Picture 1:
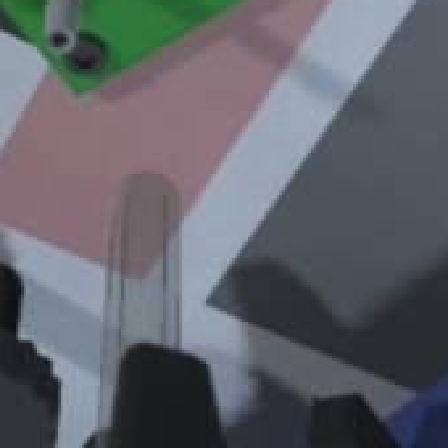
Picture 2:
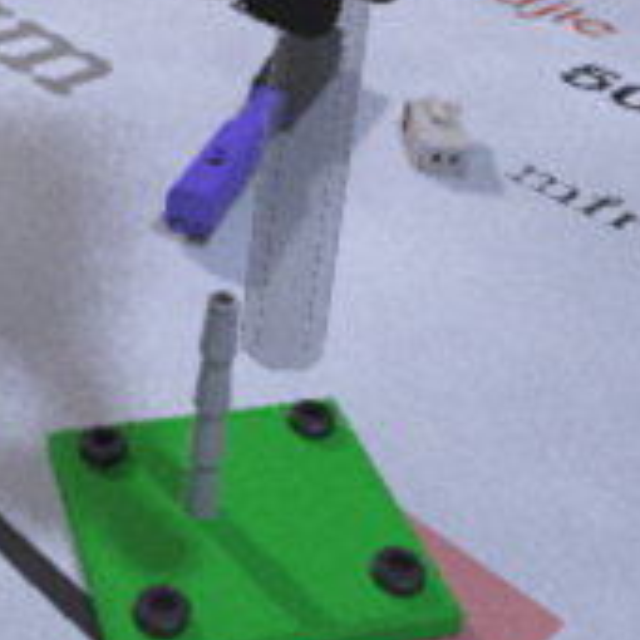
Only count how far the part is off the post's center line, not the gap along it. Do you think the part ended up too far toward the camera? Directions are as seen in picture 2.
Yes
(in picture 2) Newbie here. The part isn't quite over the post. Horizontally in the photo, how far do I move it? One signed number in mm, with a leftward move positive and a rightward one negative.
+6.4 mm
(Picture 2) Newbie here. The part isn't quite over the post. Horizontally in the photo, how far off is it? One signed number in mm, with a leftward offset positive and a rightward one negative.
-6.4 mm
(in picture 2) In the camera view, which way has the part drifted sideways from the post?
To the right
